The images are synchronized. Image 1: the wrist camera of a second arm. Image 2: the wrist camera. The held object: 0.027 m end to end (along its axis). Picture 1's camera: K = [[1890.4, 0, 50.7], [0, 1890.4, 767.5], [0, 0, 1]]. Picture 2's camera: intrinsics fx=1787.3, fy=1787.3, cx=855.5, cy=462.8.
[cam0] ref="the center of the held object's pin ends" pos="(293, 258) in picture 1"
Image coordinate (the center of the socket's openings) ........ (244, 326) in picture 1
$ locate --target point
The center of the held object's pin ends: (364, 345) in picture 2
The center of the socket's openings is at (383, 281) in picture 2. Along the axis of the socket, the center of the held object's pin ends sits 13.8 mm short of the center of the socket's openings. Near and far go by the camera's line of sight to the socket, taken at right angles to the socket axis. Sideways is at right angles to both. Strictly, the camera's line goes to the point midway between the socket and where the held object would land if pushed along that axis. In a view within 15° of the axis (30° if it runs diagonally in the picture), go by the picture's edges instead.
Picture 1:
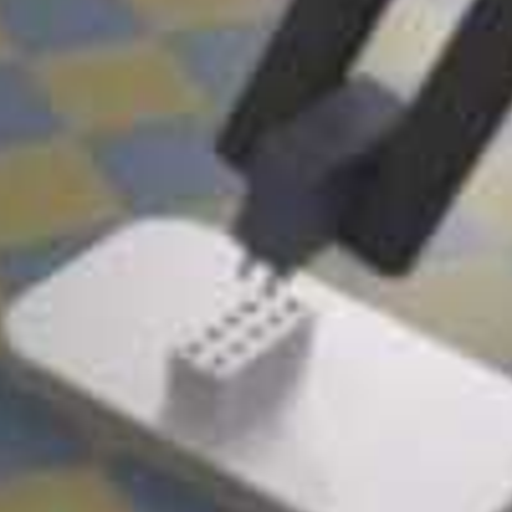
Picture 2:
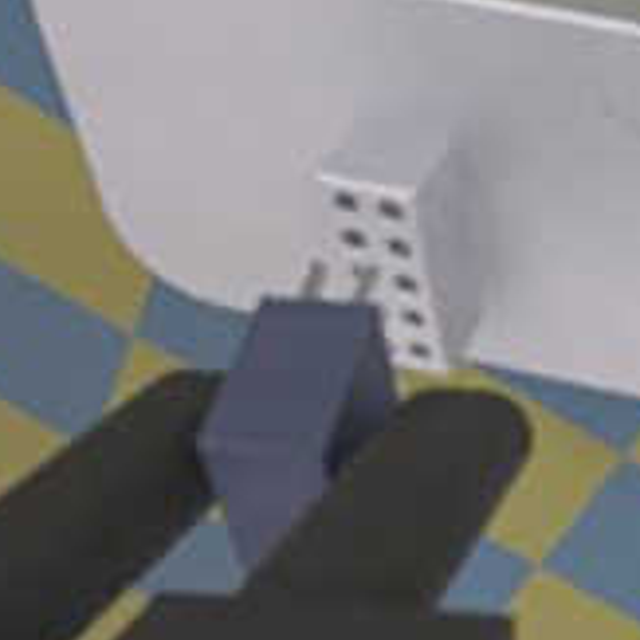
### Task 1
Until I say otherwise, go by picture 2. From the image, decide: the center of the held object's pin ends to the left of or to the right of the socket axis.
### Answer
right
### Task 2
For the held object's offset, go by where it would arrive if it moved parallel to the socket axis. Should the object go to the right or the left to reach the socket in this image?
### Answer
The left
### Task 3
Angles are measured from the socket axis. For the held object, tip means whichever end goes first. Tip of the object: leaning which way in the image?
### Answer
Left
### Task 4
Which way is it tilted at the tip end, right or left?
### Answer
left
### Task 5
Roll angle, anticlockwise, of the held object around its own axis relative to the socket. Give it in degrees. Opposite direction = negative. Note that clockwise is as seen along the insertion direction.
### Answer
0
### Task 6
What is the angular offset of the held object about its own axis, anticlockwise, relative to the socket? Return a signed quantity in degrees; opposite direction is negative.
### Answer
0
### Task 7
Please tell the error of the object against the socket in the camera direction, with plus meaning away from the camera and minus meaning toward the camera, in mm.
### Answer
-6 mm
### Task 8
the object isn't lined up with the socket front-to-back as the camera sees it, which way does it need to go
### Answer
back, away from the camera
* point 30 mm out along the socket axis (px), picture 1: (262, 169)
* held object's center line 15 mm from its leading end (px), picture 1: (319, 186)
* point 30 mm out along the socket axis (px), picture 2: (250, 474)
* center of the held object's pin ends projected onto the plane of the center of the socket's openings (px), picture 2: (421, 260)
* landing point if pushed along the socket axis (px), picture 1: (284, 327)
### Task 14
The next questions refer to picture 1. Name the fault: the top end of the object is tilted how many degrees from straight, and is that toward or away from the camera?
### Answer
6 degrees toward the camera
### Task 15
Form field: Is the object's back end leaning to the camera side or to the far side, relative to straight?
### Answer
The back end leans 6° to the camera side.
